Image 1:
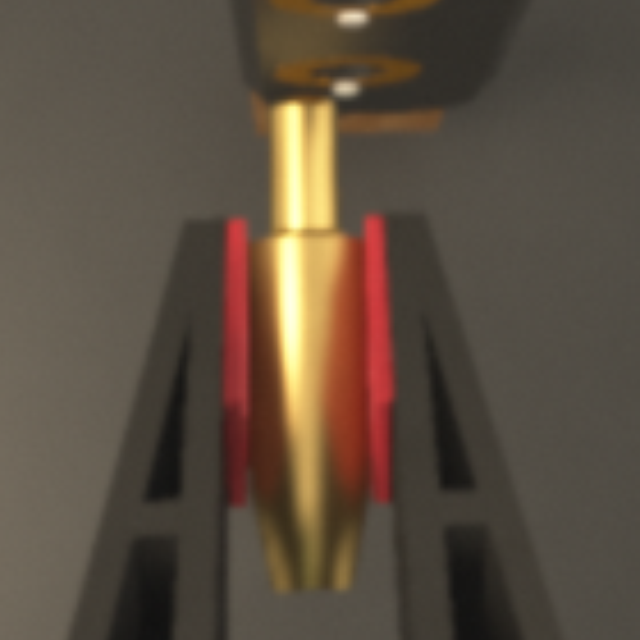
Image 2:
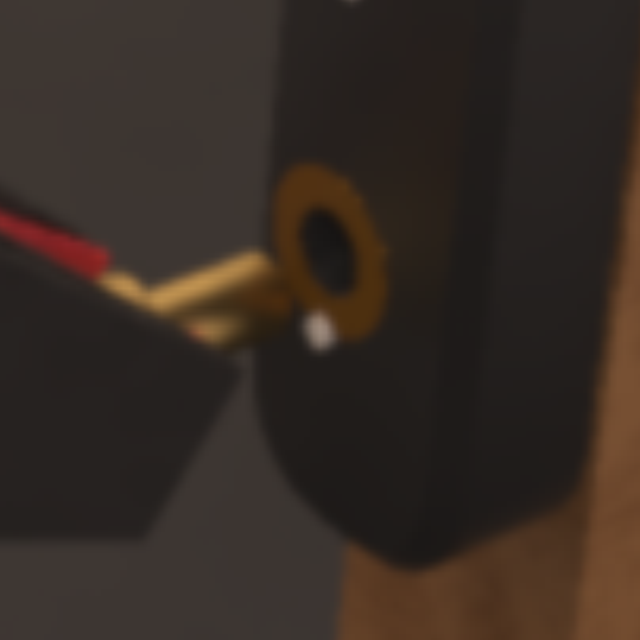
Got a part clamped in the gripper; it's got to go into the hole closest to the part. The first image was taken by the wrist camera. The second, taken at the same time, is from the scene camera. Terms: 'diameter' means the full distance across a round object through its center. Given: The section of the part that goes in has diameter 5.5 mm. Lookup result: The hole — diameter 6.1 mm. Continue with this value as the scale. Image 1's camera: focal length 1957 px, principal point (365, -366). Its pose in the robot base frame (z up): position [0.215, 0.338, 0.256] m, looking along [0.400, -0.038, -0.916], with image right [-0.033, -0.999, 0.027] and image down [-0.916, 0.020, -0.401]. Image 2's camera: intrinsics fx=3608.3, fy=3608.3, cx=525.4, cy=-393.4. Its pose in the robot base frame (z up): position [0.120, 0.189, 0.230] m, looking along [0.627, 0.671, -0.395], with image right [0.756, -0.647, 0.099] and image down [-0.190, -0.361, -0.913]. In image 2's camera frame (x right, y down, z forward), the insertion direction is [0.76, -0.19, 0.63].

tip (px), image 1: (302, 99)
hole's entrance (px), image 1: (347, 71)
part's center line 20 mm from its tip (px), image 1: (307, 366)
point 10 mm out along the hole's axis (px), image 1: (351, 203)
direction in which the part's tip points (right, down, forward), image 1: [-0.03, -0.92, 0.40]
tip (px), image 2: (274, 291)
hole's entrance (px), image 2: (329, 252)
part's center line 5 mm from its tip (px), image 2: (210, 315)
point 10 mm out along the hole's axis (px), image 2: (200, 301)
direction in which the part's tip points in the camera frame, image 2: [0.76, -0.19, 0.63]
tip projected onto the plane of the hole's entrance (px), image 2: (289, 285)
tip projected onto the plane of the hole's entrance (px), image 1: (302, 84)

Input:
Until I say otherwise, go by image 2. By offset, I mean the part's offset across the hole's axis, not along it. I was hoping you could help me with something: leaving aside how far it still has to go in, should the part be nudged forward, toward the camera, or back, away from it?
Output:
forward

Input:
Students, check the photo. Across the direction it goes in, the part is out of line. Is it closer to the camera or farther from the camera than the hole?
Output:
Farther
